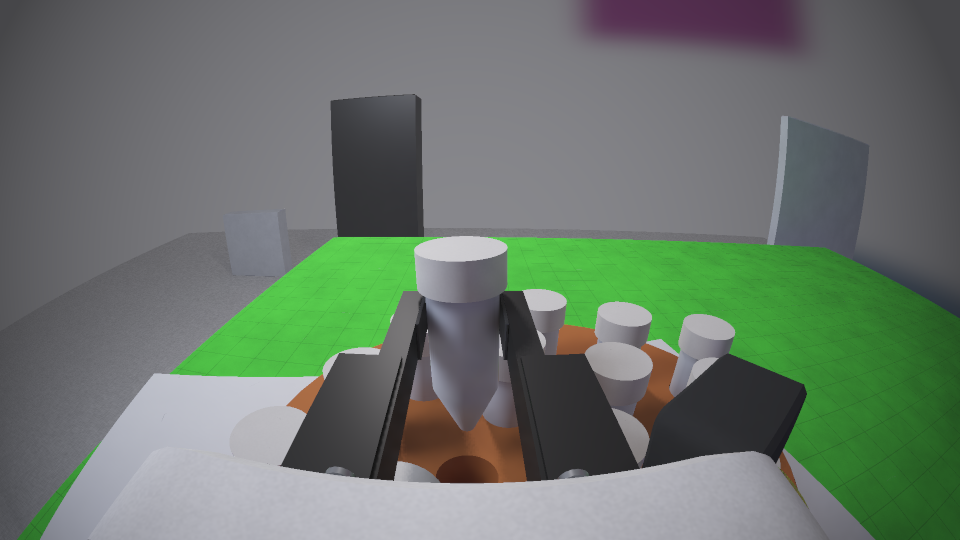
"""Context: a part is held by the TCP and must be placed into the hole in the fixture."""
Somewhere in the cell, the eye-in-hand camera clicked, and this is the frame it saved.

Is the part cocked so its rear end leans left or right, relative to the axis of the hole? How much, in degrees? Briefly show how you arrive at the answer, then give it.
Lower end at [467, 426]
50 mm back along its center line: [463, 333]
If it were straight, that would be at [467, 334]
The difference has a component of 3.5 px left
At about 2.53 px/mm, that's 3.5 / 2.53 = 1.4 mm
Its rear end leans asin(1.4 / 50) = 2° that way, so its lower end points right
Answer: Left, 2°
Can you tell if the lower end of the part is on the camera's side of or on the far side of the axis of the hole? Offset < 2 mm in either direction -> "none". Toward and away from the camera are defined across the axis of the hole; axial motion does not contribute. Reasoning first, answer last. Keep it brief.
Lower end at [467, 426], hole at [467, 477]
Gap along the axis ≈ 19.7 mm
Pushed straight in, it lands at [467, 454]
Its miss has a component of 23.4 px away from the camera
Scale that way ≈ 1.52 px/mm
Offset = 23.4 / 1.52 = 15.4 mm
Answer: Far side
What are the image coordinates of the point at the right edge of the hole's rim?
[498, 476]
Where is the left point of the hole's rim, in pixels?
[435, 476]
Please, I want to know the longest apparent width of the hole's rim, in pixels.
63 px
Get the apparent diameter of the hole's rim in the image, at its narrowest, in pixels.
46 px
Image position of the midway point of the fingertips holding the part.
[463, 307]
